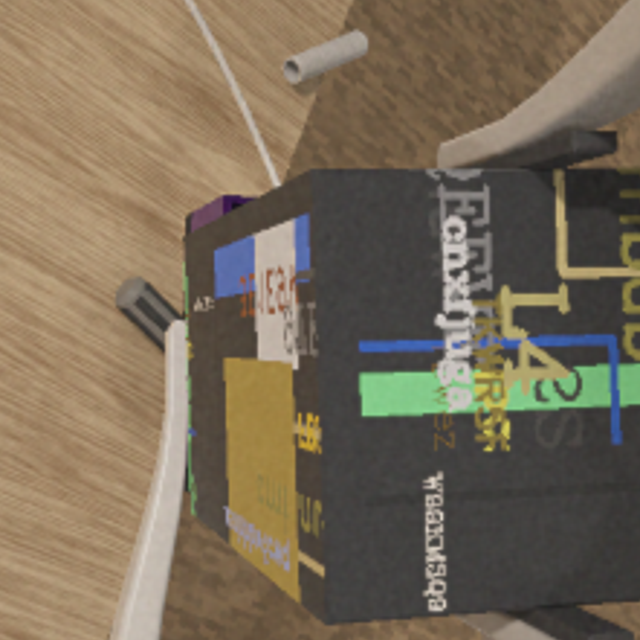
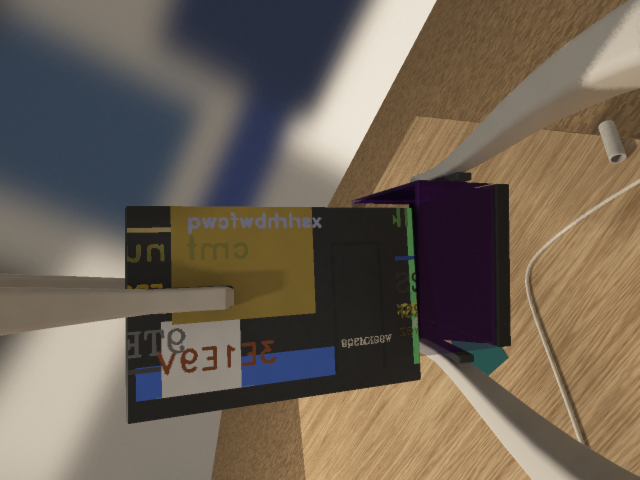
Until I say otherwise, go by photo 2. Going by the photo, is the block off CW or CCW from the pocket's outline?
It's off 3.4° CCW.

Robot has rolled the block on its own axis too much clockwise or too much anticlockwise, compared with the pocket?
anticlockwise

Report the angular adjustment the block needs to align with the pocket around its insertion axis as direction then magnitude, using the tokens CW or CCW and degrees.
CW 3.4

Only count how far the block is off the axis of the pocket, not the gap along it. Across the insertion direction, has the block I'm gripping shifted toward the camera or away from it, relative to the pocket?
It has shifted toward the camera.

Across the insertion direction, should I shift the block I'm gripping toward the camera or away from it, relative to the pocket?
I should shift it away from the camera.

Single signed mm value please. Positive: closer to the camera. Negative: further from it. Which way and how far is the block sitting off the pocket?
4

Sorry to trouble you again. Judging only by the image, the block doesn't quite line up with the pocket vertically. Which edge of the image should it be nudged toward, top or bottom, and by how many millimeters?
Top, 9 mm

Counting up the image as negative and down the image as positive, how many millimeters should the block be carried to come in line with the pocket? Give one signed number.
-9 mm
